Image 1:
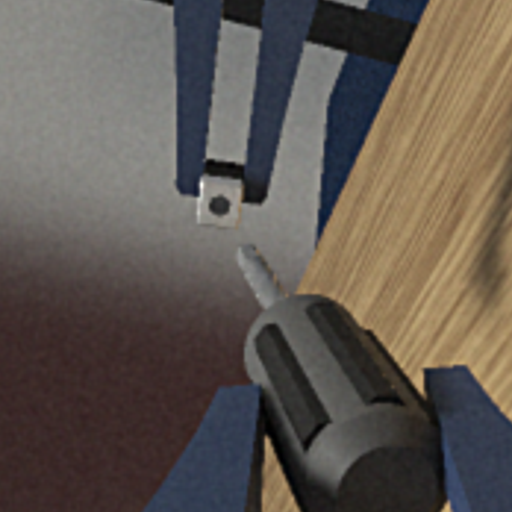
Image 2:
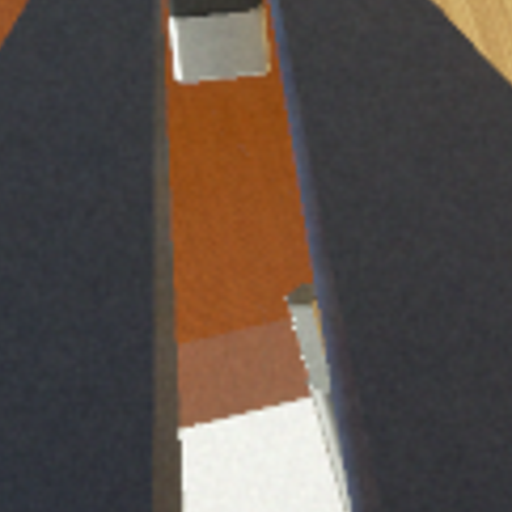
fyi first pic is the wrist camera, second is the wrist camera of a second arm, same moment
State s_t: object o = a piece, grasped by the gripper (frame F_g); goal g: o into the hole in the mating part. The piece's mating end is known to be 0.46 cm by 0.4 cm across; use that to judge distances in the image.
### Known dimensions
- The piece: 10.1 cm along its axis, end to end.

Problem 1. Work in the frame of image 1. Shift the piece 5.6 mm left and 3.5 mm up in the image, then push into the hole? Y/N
No. Tilt the piece's tail end 9° left, pivoting on its tip. Turn it 7° counterclockwise, as seen from its tail end. Then make that move, and guide it straight in.
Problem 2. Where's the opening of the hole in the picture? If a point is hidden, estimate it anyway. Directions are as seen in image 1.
(219, 205)
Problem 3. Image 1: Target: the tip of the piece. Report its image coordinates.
(247, 254)
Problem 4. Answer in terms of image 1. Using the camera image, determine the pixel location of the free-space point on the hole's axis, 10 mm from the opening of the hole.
(218, 216)
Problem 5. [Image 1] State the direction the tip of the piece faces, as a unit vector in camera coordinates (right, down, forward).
[-0.25, -0.33, 0.91]
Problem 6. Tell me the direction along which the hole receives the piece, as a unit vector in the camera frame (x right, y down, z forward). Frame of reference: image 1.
[-0.10, -0.31, 0.94]
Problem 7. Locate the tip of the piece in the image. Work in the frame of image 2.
(306, 293)
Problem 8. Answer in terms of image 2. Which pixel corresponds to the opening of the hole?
(221, 59)
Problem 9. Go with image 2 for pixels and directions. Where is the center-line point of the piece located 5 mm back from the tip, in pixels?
(317, 335)
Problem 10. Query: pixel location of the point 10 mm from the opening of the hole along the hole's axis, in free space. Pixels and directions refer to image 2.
(231, 154)
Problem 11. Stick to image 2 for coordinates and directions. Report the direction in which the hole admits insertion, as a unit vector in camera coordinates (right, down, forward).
[-0.08, -0.95, -0.29]
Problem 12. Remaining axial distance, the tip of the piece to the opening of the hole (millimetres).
27.6 mm
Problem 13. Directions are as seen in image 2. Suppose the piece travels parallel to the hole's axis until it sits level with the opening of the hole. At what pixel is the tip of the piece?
(283, 41)
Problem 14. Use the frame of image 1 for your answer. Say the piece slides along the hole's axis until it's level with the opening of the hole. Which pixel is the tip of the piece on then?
(247, 222)
